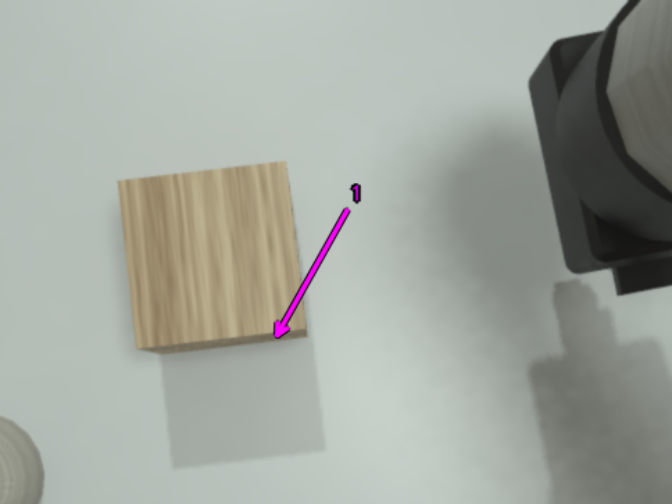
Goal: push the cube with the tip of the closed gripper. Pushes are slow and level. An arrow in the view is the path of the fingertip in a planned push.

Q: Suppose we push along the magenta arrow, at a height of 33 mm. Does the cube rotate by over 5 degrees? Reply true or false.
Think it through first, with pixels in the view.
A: The push goes from (347, 210) to (277, 335).
In the view, it goes mostly down.
The center of mass is at (219, 264).
The push's line passes right of the center of mass.
Pushing down, right of the center of mass, turns it clockwise.
Answer: true
